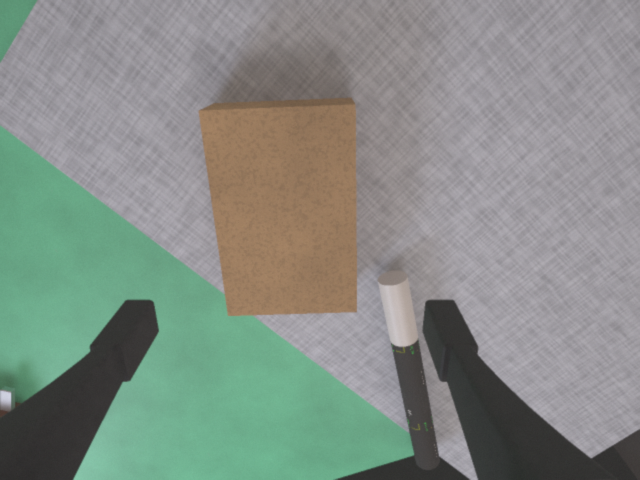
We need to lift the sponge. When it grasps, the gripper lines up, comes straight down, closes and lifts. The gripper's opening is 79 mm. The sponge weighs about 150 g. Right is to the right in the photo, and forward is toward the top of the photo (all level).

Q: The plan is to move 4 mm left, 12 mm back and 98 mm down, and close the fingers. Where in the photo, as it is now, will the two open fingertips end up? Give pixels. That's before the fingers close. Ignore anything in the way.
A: [218, 230] and [372, 230]

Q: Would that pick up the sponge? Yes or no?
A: Yes
